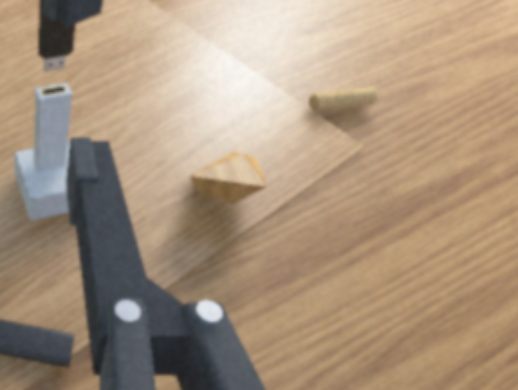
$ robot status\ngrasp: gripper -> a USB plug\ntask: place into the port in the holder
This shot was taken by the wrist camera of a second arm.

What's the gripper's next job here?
It's lined up and straight, so slide it straight in.
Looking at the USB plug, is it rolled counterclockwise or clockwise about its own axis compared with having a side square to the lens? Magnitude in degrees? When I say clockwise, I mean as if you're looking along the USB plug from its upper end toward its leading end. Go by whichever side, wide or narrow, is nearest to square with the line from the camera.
Unclear from this view: probably between 3° counterclockwise and 31° counterclockwise. A closer look or another angle would help.
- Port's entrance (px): (53, 90)
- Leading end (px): (54, 68)
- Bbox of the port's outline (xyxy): [41, 86, 65, 94]
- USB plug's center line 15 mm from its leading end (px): (56, 33)
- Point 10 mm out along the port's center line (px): (54, 69)
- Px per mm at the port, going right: 2.7
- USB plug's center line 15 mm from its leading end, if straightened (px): (56, 33)
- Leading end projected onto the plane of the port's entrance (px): (53, 91)
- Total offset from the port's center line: 0.3 mm
